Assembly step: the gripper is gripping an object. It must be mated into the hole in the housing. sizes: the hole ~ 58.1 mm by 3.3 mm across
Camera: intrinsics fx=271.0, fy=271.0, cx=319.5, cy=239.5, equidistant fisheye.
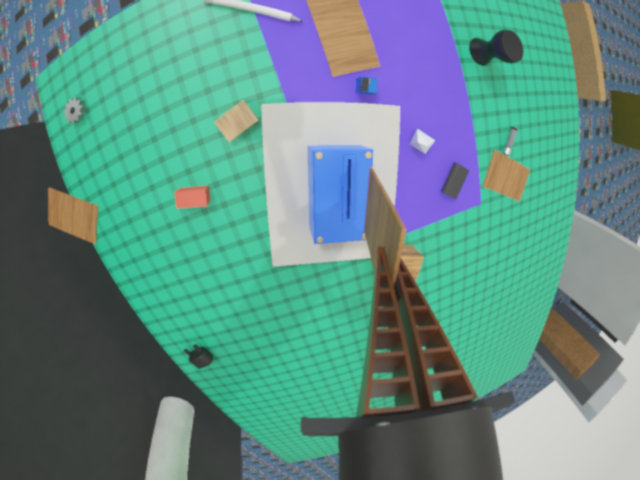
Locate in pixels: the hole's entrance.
(348, 190)
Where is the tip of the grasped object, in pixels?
(367, 200)
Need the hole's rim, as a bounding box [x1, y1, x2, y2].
[346, 159, 351, 219]
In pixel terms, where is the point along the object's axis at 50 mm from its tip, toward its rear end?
(378, 230)
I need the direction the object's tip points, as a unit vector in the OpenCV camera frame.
[0.01, -0.53, 0.85]
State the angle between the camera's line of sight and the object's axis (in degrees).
25°
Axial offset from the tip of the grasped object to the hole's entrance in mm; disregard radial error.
Can't tell exactly at this size: about 16 to 43 mm. A closer look would help.
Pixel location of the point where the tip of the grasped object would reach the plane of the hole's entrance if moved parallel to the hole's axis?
(356, 189)
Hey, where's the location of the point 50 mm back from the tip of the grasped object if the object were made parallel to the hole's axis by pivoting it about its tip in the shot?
(391, 222)
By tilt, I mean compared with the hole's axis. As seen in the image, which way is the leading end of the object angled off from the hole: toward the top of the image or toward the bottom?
top
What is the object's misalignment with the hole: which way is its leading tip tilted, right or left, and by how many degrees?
Right, 9 degrees
